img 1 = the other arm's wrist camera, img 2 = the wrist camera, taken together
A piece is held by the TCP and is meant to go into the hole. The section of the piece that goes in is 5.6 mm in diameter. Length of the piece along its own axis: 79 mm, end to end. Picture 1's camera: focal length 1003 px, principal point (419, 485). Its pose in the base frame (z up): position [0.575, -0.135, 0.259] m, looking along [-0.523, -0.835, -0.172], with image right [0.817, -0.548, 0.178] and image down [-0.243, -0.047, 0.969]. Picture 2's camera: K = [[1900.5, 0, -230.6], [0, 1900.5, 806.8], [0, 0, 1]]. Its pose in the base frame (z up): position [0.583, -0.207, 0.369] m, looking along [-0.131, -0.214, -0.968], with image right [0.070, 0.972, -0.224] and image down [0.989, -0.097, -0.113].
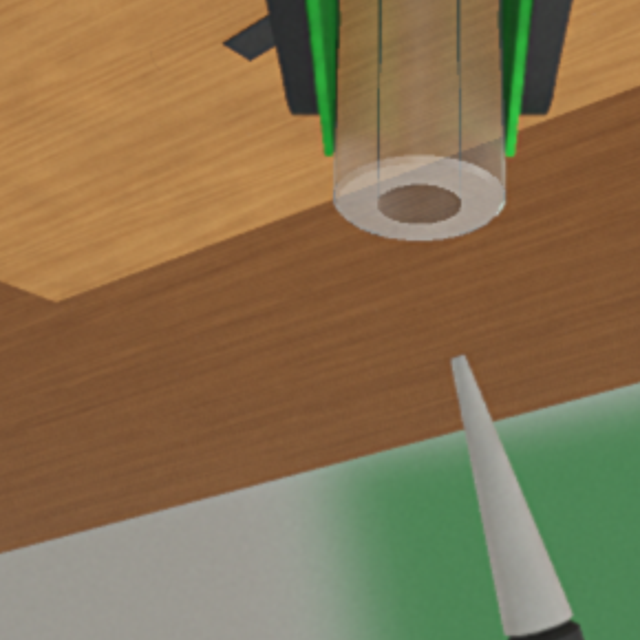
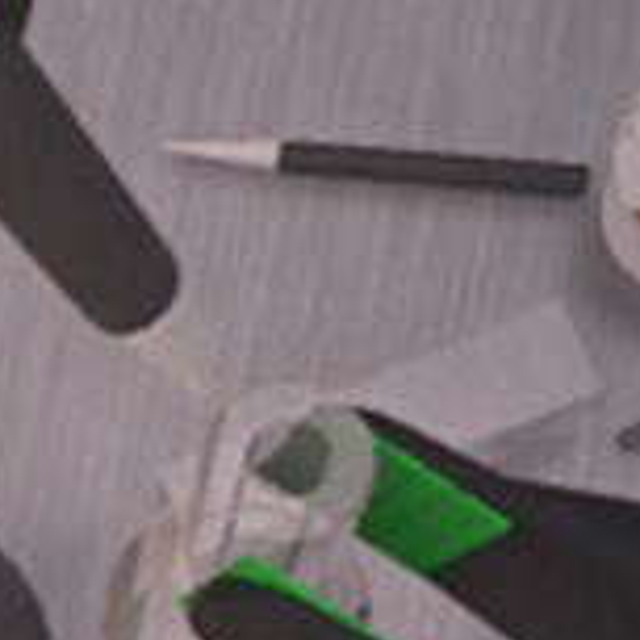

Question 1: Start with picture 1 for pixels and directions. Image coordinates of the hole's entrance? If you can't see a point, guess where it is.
(419, 205)
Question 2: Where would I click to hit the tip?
(457, 357)
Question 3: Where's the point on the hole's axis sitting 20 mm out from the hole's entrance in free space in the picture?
(419, 464)
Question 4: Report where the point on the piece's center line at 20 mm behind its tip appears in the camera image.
(531, 599)
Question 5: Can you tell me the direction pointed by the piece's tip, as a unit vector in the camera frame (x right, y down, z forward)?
[-0.29, -0.96, -0.03]
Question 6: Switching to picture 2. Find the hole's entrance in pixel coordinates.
(289, 458)
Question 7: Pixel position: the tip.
(218, 396)
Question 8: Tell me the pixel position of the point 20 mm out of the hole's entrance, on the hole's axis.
(335, 325)
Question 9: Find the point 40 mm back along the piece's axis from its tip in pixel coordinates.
(37, 172)
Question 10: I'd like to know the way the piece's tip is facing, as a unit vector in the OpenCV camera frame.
[0.44, 0.10, 0.89]
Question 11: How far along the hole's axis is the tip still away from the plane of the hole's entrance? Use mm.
10.1 mm
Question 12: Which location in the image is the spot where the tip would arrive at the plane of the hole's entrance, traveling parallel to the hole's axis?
(203, 458)
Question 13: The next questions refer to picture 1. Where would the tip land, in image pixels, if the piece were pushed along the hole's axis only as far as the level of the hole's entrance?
(456, 237)
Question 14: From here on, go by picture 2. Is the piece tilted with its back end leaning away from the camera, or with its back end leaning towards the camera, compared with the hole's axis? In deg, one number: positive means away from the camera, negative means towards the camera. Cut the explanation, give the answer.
-14.2
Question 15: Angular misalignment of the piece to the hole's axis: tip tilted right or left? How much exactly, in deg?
Right, 16.3 degrees
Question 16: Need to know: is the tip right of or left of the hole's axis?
Left
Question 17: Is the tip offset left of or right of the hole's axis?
Left
